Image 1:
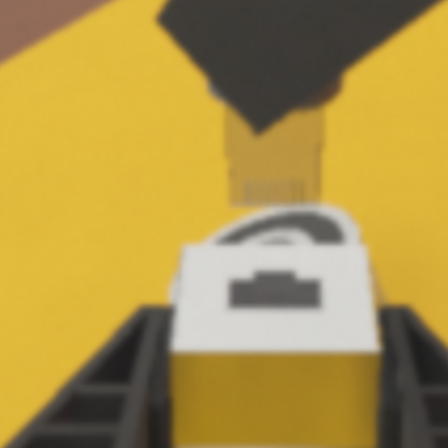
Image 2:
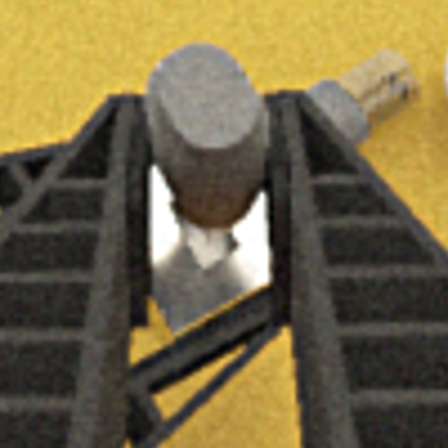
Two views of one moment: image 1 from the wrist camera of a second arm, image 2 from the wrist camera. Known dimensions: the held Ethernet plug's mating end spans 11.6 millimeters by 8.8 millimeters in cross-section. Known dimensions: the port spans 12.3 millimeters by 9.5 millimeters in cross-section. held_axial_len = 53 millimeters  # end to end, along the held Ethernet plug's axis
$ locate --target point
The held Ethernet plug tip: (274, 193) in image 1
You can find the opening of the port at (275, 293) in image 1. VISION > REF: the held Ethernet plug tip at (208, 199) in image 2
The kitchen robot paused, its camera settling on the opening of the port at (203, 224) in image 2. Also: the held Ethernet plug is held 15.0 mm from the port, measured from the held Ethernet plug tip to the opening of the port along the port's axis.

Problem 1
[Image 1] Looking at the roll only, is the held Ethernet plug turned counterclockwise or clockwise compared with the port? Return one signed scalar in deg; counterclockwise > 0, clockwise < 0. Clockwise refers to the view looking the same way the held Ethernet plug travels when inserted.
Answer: 0
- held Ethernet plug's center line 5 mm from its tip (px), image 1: (274, 159)
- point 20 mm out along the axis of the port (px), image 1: (275, 158)
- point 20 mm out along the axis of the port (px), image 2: (211, 191)
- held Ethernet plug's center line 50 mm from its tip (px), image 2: (206, 103)
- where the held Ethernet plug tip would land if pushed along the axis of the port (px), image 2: (202, 224)
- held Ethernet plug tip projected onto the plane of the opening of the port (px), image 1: (273, 293)
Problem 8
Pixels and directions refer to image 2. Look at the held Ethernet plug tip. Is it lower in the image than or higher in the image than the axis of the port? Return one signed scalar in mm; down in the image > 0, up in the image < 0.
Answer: -0.1
